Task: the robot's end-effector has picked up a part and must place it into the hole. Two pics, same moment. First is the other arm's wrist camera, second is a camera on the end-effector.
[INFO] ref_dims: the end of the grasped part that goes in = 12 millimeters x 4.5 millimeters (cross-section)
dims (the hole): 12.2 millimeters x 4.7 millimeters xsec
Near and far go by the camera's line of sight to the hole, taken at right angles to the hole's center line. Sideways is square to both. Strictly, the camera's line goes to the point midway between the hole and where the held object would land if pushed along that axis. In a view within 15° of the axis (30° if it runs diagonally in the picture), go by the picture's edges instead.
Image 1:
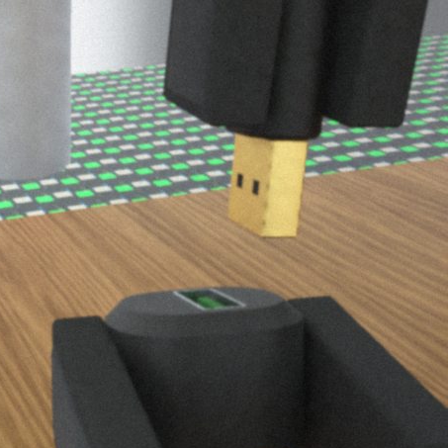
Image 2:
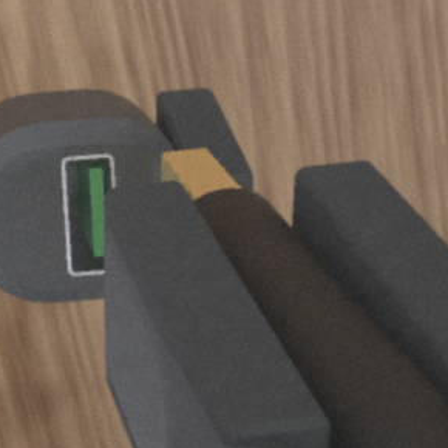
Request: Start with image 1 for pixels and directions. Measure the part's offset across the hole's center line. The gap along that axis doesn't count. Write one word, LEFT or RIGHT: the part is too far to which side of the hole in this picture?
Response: RIGHT
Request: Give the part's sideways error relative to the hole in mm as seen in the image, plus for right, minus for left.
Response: +6.7 mm
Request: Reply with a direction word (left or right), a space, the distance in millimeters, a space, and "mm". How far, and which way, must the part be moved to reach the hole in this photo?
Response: left 6.7 mm
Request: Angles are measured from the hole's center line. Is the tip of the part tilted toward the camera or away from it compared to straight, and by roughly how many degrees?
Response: Away from the camera, 5°
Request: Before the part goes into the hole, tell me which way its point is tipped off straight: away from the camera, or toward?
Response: Away
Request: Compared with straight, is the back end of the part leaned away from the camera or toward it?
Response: Toward the camera
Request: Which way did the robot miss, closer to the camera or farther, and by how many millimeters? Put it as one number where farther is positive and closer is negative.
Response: +5.3 mm
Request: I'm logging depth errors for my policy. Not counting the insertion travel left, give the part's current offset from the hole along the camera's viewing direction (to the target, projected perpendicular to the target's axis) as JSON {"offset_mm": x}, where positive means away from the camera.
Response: {"offset_mm": 5.3}
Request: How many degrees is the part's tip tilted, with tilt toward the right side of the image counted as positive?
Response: -7°
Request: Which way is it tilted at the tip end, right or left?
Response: left
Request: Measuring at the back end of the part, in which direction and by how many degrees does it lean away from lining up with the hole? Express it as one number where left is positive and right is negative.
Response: -7°
